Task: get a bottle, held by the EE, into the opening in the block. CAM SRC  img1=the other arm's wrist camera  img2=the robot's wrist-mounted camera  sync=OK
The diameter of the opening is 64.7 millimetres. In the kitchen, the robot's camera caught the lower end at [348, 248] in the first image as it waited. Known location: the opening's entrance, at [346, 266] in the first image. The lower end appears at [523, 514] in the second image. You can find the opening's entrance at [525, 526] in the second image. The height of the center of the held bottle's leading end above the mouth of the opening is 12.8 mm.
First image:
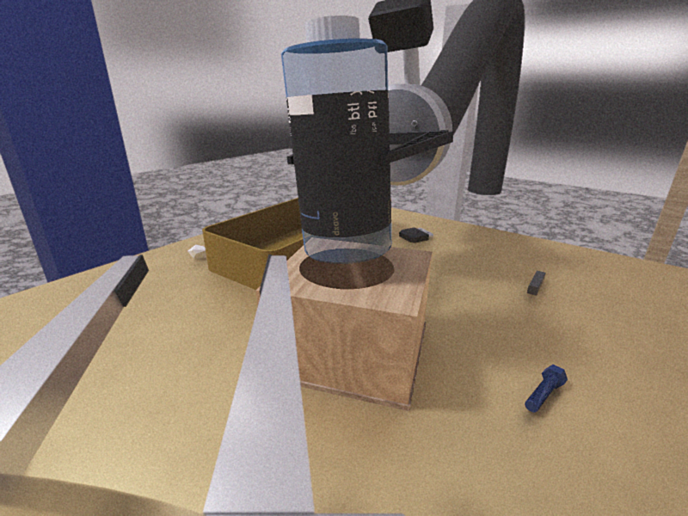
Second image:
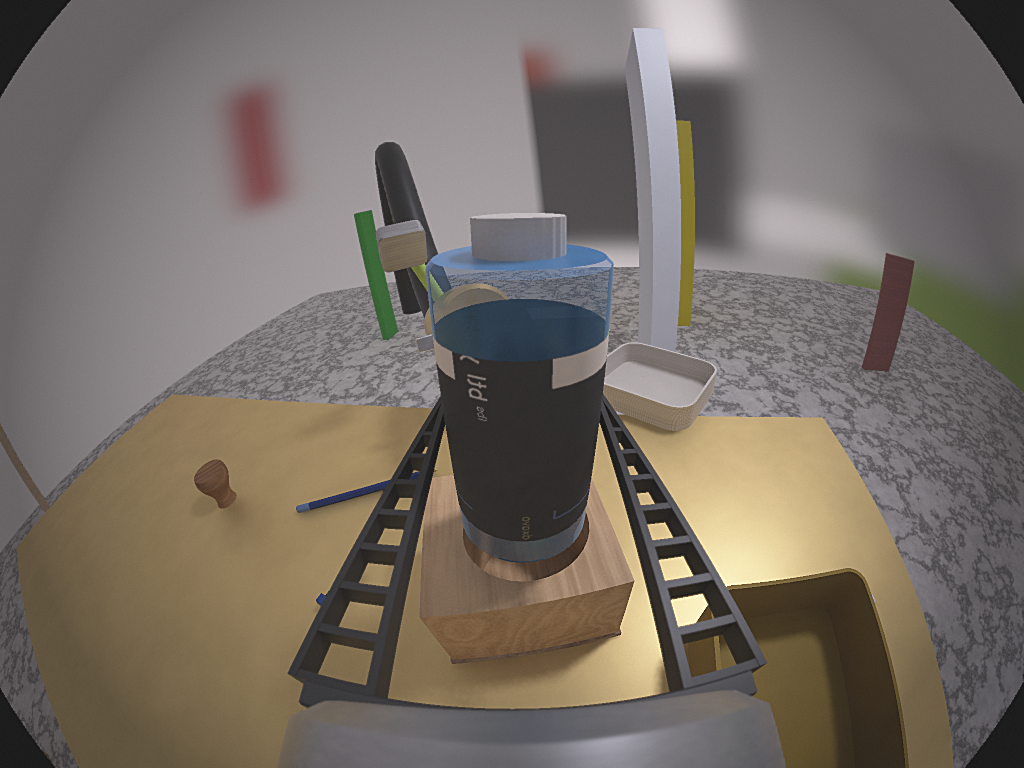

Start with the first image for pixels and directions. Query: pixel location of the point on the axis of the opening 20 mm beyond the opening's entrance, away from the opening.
[347, 239]
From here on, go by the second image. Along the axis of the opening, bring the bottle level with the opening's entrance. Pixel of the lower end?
[525, 530]
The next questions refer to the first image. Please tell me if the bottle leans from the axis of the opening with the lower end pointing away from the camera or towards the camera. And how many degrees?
2 degrees towards
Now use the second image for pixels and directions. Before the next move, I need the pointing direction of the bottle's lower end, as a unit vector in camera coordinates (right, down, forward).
[0.03, 0.86, 0.51]
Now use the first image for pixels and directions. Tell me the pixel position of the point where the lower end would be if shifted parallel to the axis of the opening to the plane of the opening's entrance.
[348, 265]
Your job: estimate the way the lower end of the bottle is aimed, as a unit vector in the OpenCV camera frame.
[0.07, 0.92, 0.39]
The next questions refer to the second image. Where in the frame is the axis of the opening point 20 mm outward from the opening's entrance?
[521, 501]
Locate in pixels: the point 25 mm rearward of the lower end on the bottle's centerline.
[522, 477]
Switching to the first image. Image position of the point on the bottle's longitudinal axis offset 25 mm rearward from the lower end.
[345, 211]
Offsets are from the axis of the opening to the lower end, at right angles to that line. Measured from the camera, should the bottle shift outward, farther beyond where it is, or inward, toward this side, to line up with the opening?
Inward
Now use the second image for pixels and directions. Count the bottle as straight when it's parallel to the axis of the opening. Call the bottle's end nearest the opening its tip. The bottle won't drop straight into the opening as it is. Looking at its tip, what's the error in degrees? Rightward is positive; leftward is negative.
-5°
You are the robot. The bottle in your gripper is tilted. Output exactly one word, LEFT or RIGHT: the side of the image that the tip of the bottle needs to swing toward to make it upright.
RIGHT
